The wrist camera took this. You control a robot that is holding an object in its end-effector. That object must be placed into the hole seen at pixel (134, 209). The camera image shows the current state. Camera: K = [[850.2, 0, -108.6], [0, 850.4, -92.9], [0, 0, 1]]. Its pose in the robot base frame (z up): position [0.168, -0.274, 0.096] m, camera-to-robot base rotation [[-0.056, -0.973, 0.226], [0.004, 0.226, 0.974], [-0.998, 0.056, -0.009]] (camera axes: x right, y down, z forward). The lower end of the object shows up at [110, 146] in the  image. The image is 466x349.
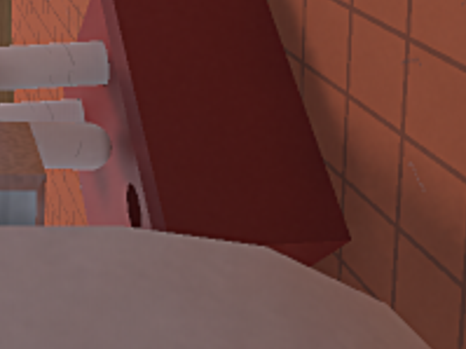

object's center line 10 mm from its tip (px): [60, 145]
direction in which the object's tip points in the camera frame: [1.00, 0.03, -0.03]
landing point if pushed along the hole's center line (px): [118, 146]
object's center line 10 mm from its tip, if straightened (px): [61, 149]

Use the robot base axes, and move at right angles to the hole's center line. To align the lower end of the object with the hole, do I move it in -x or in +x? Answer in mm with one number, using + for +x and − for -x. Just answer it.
-11.3

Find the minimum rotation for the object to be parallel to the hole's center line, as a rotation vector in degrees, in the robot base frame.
[1, -5, 0]

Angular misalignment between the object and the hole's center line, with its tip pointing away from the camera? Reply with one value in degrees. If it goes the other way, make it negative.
-0.7

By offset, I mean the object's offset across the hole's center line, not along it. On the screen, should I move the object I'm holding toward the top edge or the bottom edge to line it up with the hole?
bottom

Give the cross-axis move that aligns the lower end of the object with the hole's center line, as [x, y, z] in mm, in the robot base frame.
[-11.3, -6.2, 0.0]

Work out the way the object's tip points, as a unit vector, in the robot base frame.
[-0.09, -0.02, -1.00]

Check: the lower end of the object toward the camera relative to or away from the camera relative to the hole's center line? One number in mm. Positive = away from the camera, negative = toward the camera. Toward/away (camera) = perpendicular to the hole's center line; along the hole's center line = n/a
5.1

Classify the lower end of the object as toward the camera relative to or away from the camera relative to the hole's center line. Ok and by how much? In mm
away, 5.1 mm

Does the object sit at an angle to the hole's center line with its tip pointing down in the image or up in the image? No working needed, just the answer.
down

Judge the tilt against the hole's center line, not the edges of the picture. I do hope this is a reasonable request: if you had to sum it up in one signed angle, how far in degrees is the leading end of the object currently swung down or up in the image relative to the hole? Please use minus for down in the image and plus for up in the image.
-5.2°
